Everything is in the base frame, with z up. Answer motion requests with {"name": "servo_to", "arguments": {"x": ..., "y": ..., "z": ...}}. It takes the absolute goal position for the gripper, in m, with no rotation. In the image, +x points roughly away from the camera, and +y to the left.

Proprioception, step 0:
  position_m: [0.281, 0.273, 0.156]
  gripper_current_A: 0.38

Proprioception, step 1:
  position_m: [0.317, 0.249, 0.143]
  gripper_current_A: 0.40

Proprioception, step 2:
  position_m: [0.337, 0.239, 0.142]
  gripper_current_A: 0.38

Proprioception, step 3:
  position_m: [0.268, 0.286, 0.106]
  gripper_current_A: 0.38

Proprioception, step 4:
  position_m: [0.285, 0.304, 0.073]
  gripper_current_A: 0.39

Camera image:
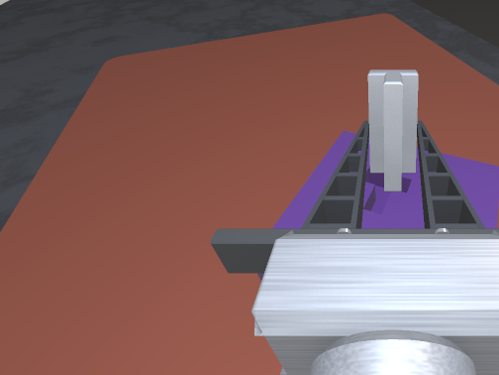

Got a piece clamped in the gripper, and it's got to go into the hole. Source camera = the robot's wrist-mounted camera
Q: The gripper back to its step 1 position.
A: {"name": "servo_to", "arguments": {"x": 0.317, "y": 0.249, "z": 0.143}}
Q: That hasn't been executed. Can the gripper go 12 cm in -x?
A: {"name": "servo_to", "arguments": {"x": 0.165, "y": 0.304, "z": 0.073}}
